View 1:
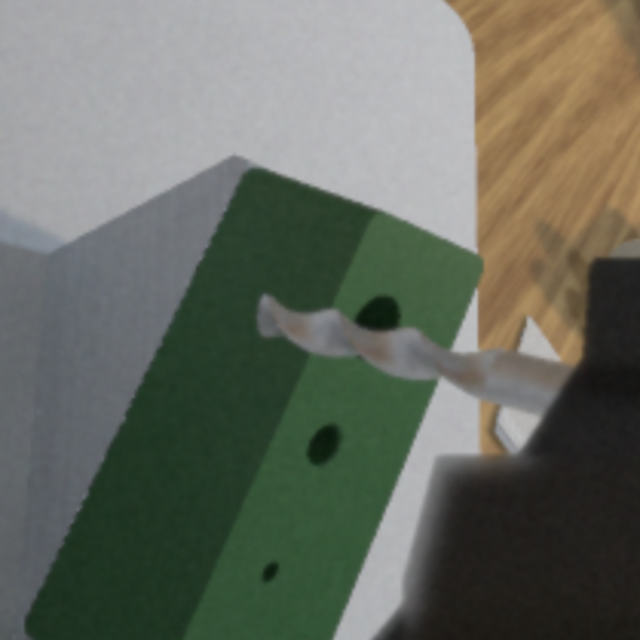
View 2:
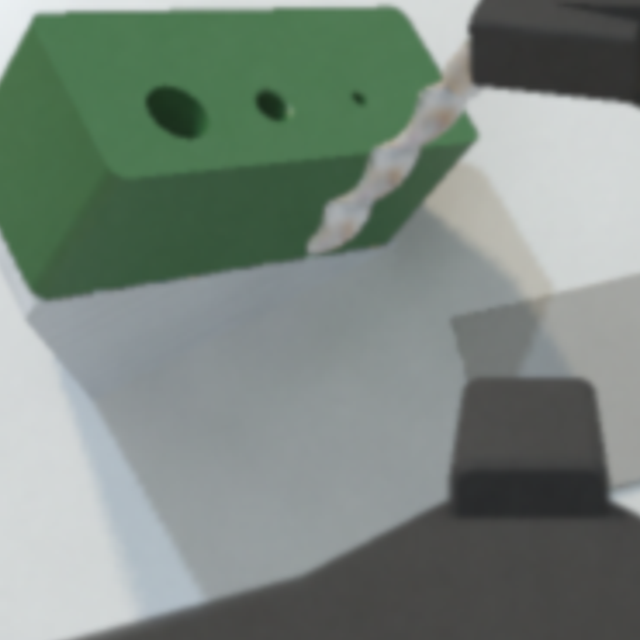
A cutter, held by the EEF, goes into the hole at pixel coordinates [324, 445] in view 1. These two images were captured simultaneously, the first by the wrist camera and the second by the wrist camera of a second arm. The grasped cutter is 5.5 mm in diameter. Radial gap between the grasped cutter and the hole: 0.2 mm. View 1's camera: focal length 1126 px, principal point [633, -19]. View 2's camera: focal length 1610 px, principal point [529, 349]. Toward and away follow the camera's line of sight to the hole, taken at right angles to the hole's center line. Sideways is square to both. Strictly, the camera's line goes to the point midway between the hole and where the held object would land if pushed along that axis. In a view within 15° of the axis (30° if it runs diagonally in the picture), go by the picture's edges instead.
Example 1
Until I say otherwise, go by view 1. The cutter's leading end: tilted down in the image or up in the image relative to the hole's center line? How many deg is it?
down, 6 degrees
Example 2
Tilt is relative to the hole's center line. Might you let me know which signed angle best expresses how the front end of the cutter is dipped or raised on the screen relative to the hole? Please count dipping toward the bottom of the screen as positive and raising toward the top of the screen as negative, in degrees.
+6°
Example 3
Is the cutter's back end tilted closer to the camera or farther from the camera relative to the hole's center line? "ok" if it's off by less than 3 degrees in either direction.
closer
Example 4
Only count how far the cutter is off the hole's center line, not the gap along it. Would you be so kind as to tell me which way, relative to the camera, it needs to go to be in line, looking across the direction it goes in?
Away from the camera
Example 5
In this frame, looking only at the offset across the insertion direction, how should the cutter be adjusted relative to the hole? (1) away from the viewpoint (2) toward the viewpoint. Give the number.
1
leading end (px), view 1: [266, 315]
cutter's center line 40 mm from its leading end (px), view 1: [499, 376]
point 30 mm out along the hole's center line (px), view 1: [473, 528]
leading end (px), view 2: [320, 242]
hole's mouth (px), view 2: [273, 105]
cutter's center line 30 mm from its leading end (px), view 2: [420, 126]
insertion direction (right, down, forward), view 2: [-0.55, 0.54, 0.64]
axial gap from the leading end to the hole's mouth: 10 mm
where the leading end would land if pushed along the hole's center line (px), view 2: [285, 285]
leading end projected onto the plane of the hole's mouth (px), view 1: [215, 291]
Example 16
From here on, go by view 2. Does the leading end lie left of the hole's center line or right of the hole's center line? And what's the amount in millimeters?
right, 17 mm
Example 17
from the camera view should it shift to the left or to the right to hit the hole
to the left
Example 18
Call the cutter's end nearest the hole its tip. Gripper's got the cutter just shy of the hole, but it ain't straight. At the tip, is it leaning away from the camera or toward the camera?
Away
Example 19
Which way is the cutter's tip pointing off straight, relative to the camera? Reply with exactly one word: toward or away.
away
